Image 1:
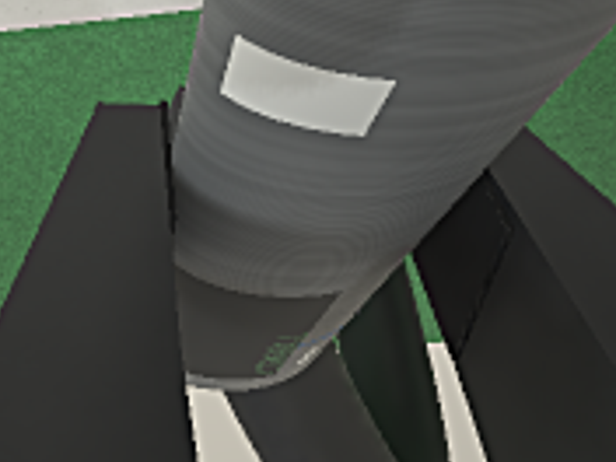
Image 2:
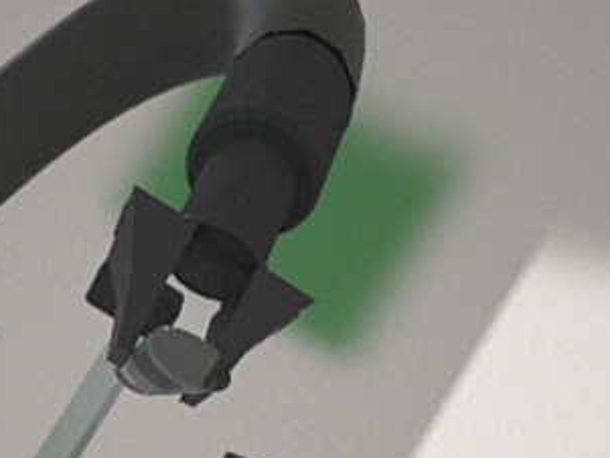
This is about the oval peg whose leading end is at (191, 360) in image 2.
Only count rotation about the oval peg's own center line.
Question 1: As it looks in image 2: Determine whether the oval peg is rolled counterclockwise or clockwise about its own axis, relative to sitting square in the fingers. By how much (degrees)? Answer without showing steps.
clockwise, 4°
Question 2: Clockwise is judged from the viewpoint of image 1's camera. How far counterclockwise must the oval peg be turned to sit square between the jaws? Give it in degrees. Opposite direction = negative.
-4
